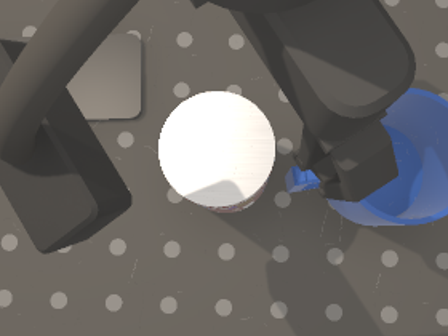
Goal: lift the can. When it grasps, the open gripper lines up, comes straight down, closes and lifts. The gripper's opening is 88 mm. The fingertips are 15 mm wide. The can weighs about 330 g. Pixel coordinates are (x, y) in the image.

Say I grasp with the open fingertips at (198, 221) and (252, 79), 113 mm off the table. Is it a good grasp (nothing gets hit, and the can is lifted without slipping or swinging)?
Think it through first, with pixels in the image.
Way in: clear.
The fingers overlap it by 9 mm from their tips.
Width at the pads: 65 mm
Once gripped, the pads press on it head-on.
Weight: about 330 g
Center of mass: (222, 160), 4 mm horizontally from the middle of where it's gripped
The pads can hold that.
Answer: Yes.
